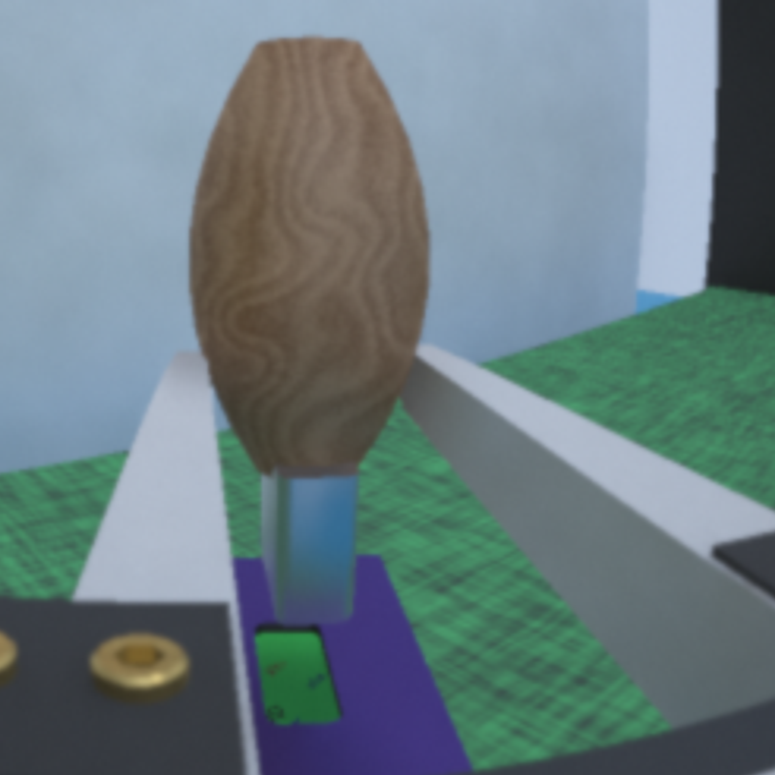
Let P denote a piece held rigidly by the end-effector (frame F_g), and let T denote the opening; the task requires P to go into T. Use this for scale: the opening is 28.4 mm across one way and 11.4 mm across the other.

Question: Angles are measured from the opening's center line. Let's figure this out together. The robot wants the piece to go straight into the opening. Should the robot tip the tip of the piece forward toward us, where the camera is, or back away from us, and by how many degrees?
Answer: Back away from us, 4 degrees.

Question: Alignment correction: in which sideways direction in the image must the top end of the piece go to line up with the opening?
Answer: Right

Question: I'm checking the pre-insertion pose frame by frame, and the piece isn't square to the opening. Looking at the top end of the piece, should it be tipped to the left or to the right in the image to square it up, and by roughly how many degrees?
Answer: To the right, about 2°

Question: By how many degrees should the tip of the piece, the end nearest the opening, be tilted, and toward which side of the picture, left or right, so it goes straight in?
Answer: 2° to the left
